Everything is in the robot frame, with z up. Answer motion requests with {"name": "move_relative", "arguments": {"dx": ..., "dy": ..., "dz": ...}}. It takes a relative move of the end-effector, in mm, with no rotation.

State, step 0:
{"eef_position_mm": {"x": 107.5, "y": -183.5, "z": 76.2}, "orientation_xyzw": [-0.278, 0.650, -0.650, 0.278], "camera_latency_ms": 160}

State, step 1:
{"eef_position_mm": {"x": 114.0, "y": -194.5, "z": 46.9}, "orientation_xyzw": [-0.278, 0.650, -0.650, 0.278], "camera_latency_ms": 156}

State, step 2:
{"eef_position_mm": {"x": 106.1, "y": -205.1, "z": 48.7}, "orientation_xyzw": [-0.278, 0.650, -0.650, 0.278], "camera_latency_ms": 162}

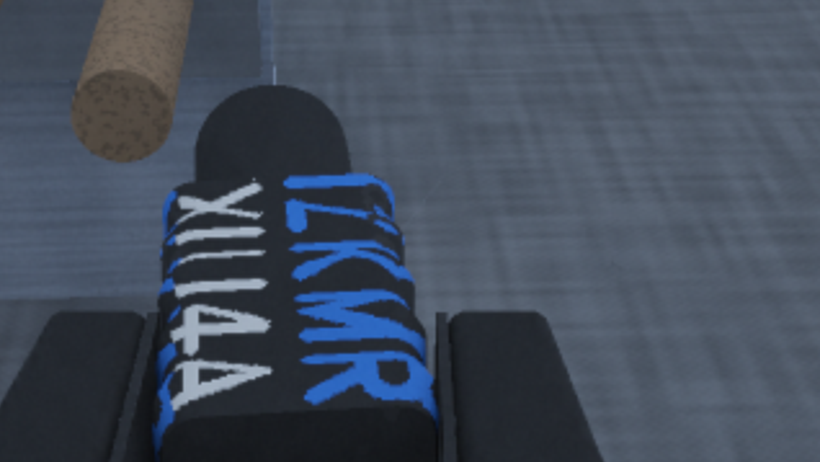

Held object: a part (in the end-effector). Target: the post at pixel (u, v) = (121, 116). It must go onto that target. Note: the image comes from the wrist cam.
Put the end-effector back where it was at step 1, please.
{"name": "move_relative", "arguments": {"dx": 7.9, "dy": 10.6, "dz": -1.8}}
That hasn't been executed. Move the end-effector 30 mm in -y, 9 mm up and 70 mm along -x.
{"name": "move_relative", "arguments": {"dx": -70.0, "dy": -30.0, "dz": 9.0}}
